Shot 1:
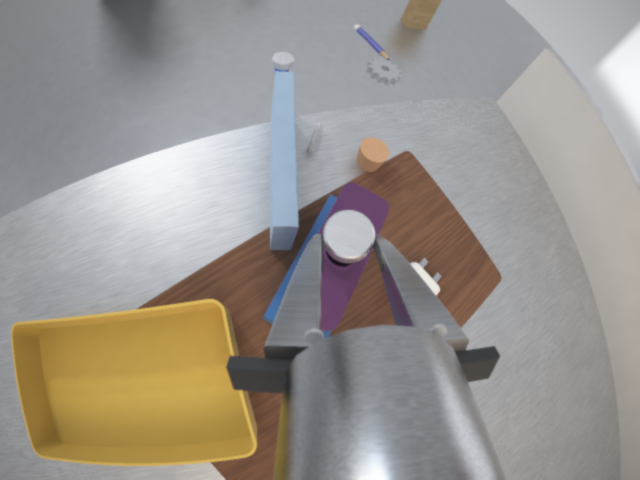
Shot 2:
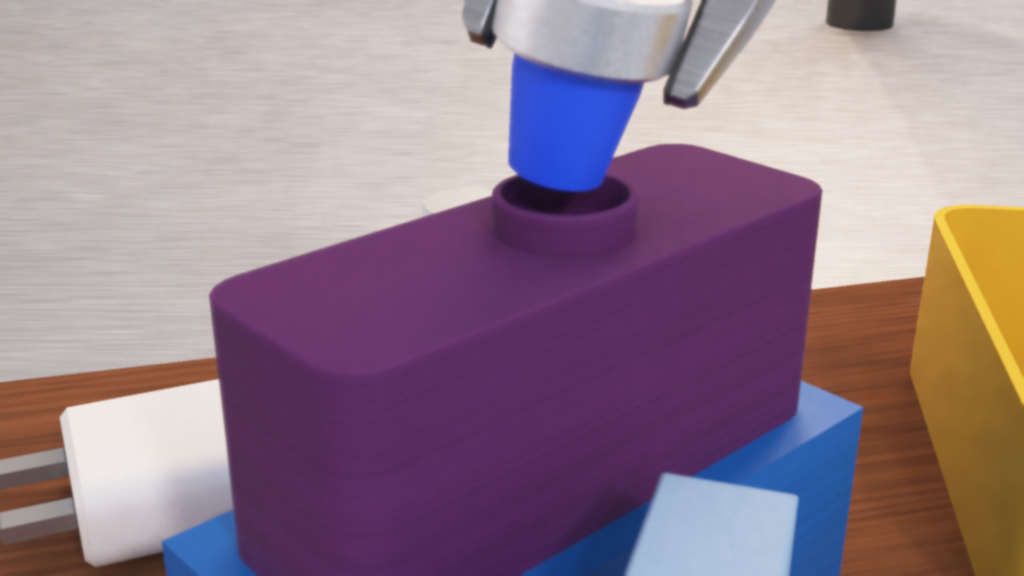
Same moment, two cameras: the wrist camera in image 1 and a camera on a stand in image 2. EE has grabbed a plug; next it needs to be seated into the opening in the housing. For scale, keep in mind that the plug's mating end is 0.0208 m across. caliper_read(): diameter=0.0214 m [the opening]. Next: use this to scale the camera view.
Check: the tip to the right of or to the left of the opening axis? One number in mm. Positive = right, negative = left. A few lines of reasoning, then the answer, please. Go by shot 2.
Tip at [555, 169], opening at [565, 191]
Gap along the axis ≈ 3.7 mm
Pushed straight in, it lands at [555, 191]
Its miss has a component of 10.2 px left
Scale that way ≈ 6.11 px/mm
Offset = 10.2 / 6.11 = 1.7 mm
Answer: -1.7
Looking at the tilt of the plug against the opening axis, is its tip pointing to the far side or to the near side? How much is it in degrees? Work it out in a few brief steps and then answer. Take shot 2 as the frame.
If it were straight, the plug would be seen about 71° from end-on
It's seen about 68° from end-on
Its top leans 71 - 68 = 3° to the near side, so its tip points to the far side
Answer: far side, 3 degrees
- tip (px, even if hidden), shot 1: [345, 249]
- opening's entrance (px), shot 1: [341, 251]
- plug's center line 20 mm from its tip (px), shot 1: [347, 239]
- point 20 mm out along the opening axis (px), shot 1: [350, 241]
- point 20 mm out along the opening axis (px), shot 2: [567, 71]
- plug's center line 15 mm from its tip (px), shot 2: [575, 82]
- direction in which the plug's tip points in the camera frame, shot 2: [-0.19, 0.86, 0.47]
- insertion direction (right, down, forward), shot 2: [0.00, 0.91, 0.42]
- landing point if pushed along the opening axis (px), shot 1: [343, 250]
